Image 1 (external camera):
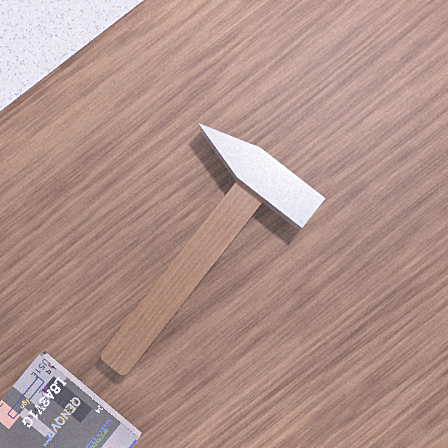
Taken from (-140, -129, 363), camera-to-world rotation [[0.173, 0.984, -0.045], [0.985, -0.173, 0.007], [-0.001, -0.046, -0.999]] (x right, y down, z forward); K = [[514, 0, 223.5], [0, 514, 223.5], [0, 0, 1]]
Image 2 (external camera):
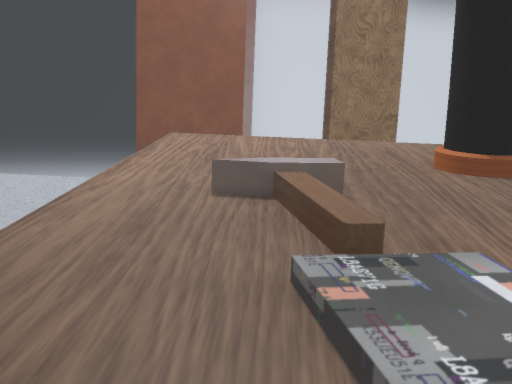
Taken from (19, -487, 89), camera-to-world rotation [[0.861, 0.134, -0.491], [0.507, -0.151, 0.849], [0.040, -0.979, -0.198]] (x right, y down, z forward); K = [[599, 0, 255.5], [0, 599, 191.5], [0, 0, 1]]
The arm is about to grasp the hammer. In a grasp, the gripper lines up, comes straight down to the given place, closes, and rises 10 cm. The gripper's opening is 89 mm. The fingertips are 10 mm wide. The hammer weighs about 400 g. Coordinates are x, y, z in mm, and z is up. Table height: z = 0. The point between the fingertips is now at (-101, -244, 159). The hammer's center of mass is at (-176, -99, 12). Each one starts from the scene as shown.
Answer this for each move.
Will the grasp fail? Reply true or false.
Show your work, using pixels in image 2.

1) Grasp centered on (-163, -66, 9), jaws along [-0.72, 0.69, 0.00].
Open fingertips: (305, 169) and (349, 190)
Their height above the table: 9 mm
Way in: clear.
The fingers overlap it by 16 mm from their tips.
Width at the pads: 25 mm
Once gripped, the pads press on it head-on.
Weight: about 400 g
Center of mass: (291, 178), 34 mm horizontally from the middle of where it's gripped
The pads can hold that.
Answer: false

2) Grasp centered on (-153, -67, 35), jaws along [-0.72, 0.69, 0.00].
Open fingertips: (317, 140) and (365, 156)
Their height above the table: 35 mm
Way in: clear.
Between the pads: nothing. They close 10 mm short of it.
Answer: true

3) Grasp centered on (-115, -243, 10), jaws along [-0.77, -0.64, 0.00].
Open fingertips: (173, 239) and (355, 238)
Their height above the table: 10 mm
Way in: a finger hits the hammer at (363, 224).
Answer: true
